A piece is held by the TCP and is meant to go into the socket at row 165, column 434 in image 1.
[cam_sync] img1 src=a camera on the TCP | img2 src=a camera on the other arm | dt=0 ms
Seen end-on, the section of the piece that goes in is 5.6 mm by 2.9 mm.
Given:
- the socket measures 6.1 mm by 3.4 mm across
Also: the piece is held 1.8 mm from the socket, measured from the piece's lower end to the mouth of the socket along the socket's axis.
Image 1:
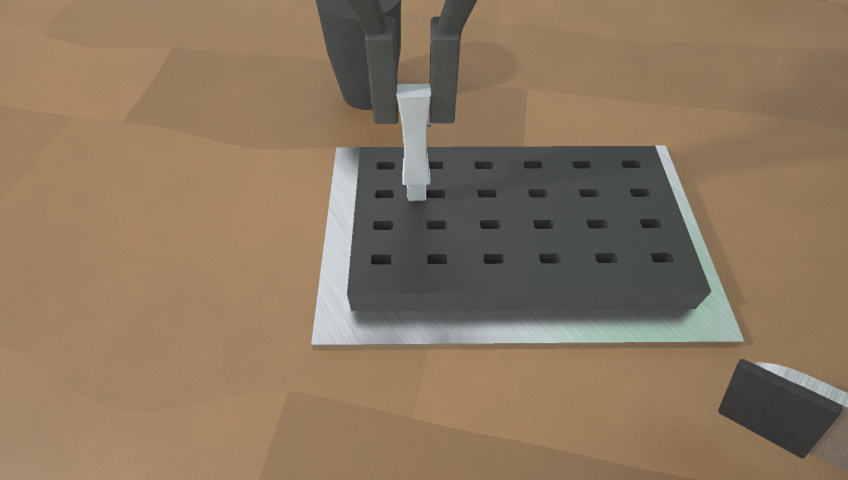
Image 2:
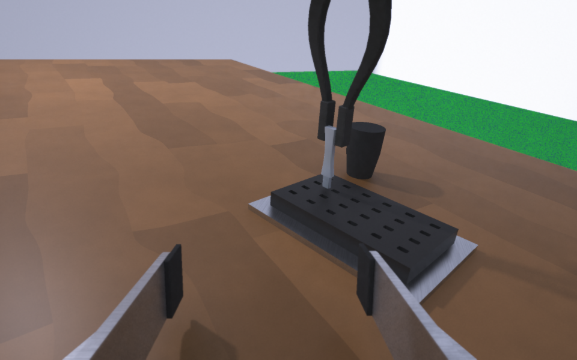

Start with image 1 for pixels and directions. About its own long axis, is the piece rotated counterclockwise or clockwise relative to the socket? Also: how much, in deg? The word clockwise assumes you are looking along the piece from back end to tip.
1° counterclockwise

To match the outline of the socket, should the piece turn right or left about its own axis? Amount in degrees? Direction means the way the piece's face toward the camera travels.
1° left

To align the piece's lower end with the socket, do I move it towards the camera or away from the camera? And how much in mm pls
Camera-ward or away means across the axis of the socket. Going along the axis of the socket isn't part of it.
15.4 mm away

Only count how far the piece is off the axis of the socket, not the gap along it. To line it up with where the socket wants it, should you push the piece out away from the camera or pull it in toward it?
Push out

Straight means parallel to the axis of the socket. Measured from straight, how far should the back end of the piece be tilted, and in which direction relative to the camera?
3°, away from the camera
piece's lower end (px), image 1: (416, 197)
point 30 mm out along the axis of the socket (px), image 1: (436, 91)
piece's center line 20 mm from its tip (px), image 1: (415, 153)
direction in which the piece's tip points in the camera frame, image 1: [0.01, 0.54, 0.84]
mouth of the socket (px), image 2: (346, 186)
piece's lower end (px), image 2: (326, 186)
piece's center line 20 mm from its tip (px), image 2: (328, 160)
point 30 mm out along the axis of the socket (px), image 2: (353, 146)
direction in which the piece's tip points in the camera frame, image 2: [-0.03, 0.90, 0.44]
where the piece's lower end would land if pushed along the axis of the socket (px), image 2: (326, 189)
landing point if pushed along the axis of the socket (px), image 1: (416, 200)
